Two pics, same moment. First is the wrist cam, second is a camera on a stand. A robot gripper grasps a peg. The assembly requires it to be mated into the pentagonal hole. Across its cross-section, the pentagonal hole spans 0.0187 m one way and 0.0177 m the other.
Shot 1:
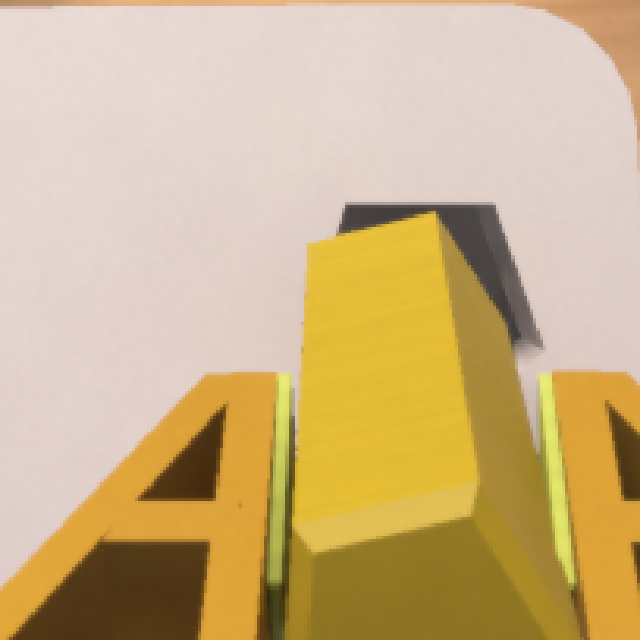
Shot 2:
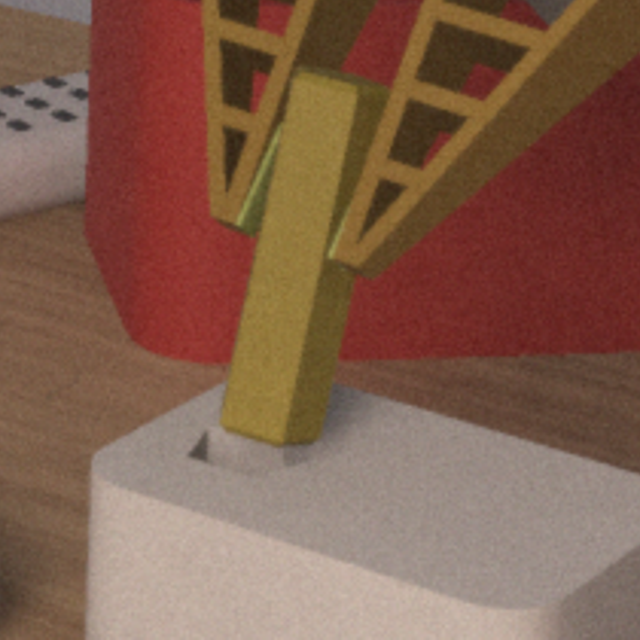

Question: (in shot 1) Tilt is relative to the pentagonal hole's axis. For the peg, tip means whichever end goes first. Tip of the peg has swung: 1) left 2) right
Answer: 2
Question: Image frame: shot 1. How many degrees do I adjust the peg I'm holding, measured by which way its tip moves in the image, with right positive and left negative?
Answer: -2.3°
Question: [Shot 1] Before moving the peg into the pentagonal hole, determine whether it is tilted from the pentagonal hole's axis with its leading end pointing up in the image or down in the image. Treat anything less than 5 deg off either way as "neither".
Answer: up
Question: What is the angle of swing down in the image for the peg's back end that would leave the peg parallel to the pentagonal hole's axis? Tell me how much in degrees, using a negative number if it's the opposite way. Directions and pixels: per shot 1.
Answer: -14.2
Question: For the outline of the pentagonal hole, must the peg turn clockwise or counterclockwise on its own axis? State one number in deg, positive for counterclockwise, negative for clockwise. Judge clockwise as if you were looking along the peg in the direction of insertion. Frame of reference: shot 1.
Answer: -13.8
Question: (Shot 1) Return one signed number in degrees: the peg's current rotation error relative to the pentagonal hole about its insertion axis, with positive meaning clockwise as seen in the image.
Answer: -13.8
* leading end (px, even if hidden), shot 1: (394, 310)
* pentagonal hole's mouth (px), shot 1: (422, 309)
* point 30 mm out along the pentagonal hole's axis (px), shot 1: (457, 335)
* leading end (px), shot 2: (263, 434)
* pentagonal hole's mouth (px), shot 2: (249, 449)
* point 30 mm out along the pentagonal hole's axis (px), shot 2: (257, 259)
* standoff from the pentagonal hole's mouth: 3 mm
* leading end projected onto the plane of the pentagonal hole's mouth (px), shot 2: (262, 454)
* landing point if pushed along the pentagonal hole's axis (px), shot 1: (391, 308)
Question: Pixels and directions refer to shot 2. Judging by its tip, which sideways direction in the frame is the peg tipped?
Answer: Left
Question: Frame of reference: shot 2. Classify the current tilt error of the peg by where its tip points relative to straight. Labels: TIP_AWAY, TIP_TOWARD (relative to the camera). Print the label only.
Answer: TIP_TOWARD
